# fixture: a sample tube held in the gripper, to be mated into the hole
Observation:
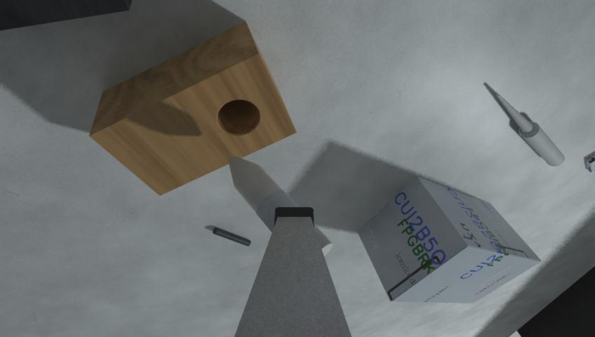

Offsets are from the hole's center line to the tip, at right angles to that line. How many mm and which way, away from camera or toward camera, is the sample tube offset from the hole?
10.5 mm away from the camera.
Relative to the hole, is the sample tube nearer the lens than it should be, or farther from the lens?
Farther
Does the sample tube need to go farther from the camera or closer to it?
Closer to the camera, by 10.5 mm.
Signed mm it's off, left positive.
5.3 mm
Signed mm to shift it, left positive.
-5.3 mm
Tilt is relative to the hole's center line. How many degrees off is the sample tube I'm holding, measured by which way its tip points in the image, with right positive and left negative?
-25.0°
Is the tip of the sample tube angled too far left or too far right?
Too far left
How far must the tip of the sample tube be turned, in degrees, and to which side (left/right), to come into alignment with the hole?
25.0 degrees, right
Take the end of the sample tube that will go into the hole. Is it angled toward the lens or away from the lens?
Toward the lens
